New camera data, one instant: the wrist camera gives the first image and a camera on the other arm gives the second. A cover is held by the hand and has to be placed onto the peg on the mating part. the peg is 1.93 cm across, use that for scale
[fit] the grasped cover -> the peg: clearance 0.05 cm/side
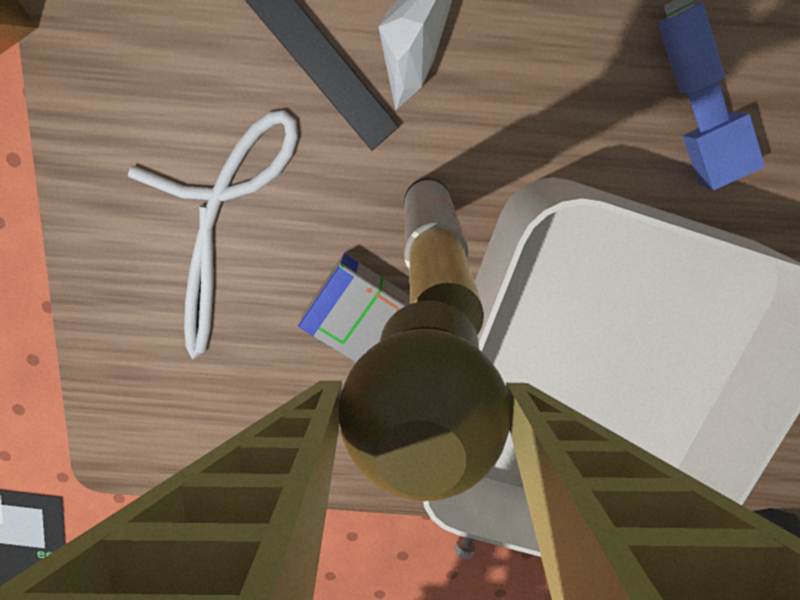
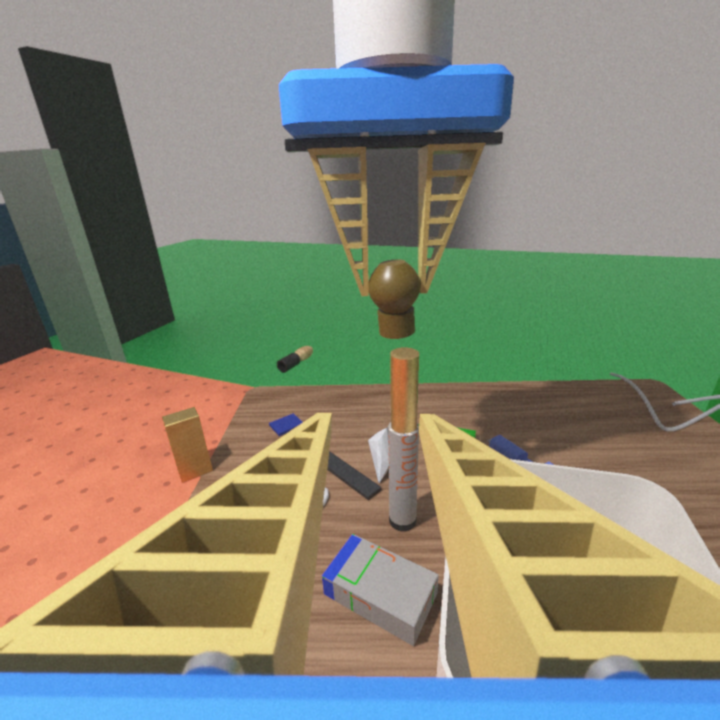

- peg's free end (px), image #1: [447, 317]
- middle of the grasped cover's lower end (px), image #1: [429, 346]
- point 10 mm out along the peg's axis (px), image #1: [449, 332]
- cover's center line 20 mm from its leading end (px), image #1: [426, 387]
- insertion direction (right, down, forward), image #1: [0.01, -0.35, 0.94]
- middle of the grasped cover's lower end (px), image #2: [397, 331]
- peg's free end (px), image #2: [404, 353]
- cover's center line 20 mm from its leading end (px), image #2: [395, 302]
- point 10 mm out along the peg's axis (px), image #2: [405, 339]
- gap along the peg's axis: 16 mm
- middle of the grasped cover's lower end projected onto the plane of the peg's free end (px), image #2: [397, 354]
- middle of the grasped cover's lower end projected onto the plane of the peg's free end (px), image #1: [426, 320]
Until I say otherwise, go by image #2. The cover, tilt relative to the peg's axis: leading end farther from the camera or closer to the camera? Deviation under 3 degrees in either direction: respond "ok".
ok
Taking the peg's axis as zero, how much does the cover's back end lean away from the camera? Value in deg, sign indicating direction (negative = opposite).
-0.8
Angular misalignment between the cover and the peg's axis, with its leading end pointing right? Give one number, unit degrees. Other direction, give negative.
3.8
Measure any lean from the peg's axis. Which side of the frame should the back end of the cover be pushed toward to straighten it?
Right
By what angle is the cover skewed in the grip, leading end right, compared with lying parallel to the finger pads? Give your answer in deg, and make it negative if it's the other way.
4.1
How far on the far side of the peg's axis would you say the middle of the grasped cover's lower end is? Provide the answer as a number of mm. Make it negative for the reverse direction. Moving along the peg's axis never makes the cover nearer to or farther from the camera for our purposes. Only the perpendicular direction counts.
-2
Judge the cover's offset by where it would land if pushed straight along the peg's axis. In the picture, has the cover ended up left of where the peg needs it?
Yes
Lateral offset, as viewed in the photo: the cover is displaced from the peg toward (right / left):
Left
